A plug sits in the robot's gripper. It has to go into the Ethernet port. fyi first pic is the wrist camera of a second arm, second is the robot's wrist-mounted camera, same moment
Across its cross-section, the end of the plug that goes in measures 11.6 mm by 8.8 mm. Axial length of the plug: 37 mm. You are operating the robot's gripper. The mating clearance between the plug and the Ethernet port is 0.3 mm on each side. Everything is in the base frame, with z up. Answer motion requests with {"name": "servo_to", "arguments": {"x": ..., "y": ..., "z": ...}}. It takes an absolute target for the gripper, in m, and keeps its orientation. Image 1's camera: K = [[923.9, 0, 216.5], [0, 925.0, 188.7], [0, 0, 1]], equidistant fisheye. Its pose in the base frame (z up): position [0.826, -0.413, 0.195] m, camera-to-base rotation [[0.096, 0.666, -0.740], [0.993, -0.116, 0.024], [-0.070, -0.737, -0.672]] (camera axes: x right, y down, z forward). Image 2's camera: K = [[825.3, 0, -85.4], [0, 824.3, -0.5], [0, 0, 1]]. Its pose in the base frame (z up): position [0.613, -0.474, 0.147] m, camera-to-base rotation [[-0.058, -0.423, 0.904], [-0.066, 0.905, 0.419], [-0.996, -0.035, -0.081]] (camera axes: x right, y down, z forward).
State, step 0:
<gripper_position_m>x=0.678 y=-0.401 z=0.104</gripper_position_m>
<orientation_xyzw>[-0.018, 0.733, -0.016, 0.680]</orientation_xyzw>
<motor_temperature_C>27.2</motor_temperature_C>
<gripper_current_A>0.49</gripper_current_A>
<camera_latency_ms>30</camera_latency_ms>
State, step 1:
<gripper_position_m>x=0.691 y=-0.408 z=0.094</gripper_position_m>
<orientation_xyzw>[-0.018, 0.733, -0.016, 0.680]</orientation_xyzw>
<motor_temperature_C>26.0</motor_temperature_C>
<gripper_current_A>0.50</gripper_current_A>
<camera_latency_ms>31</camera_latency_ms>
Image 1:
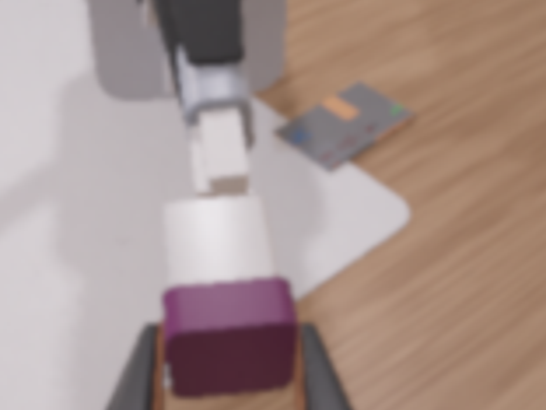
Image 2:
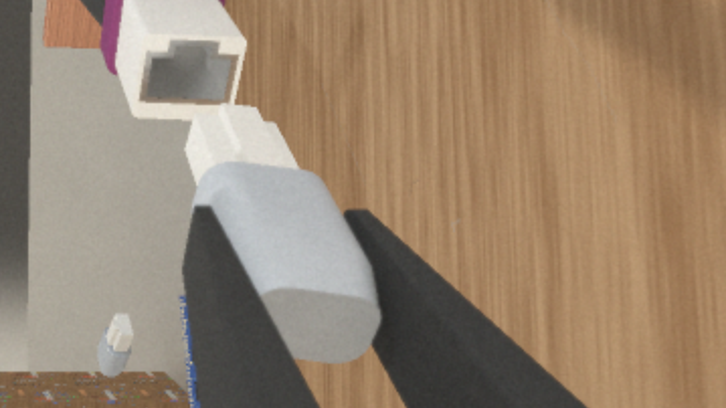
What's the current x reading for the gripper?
0.691 m
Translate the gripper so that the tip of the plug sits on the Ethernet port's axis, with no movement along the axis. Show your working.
Now at x=0.691 y=-0.408 z=0.094
Move by x=0.000 y=-0.003 z=0.004
x: 0.691 + 0.000 = 0.691
y: -0.408 - 0.003 = -0.411
z: 0.094 + 0.004 = 0.098
Answer: {"name": "servo_to", "arguments": {"x": 0.691, "y": -0.411, "z": 0.098}}
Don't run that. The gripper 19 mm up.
{"name": "servo_to", "arguments": {"x": 0.691, "y": -0.408, "z": 0.113}}
